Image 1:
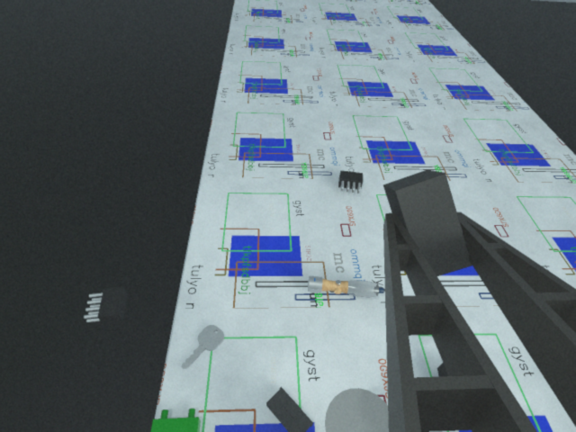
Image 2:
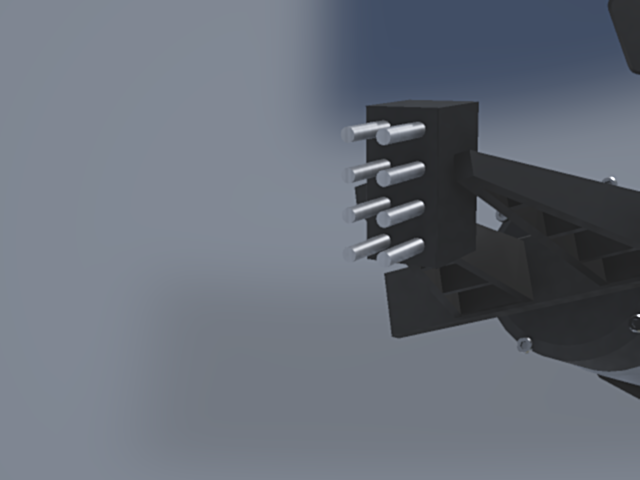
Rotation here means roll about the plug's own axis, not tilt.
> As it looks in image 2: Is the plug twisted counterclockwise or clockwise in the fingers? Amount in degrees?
20 degrees clockwise
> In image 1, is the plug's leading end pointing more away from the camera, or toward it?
Away
